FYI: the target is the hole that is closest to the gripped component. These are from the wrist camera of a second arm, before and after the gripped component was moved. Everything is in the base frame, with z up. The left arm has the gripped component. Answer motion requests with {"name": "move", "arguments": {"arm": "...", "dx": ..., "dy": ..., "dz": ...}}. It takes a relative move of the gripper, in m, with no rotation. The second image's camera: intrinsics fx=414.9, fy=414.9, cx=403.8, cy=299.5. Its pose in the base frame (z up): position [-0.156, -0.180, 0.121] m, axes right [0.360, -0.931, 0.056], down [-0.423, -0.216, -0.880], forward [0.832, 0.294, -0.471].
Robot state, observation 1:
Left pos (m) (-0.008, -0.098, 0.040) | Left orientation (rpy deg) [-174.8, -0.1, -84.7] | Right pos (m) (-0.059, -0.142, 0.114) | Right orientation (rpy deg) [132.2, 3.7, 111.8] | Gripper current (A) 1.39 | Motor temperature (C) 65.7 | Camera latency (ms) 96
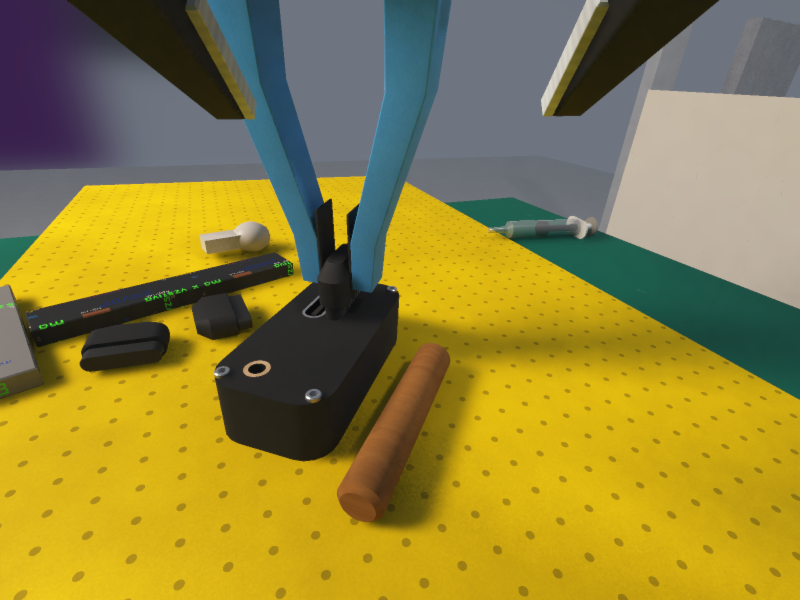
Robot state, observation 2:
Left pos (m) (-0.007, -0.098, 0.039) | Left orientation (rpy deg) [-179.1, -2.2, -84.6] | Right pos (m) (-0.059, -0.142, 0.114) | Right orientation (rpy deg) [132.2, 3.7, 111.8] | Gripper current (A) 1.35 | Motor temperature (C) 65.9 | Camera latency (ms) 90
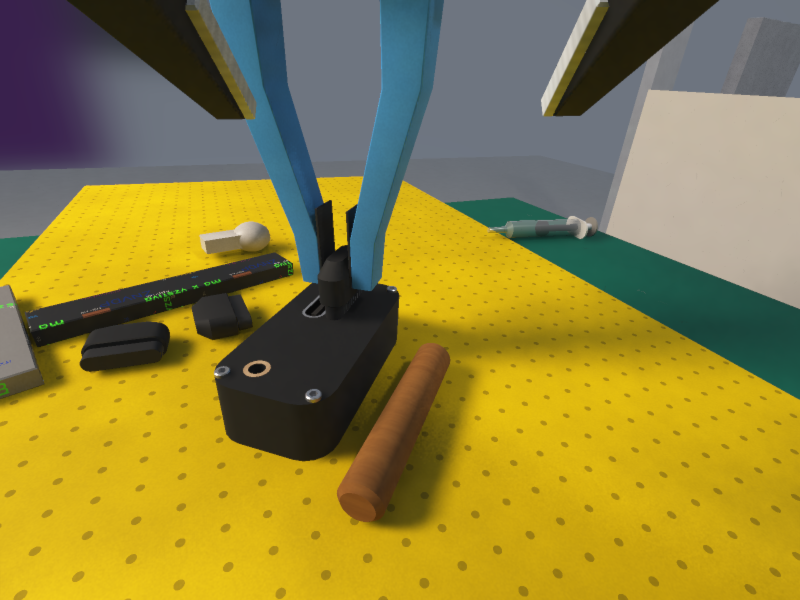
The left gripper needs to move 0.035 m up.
{"name": "move", "arguments": {"arm": "left", "dx": 0.000, "dy": 0.000, "dz": 0.035}}
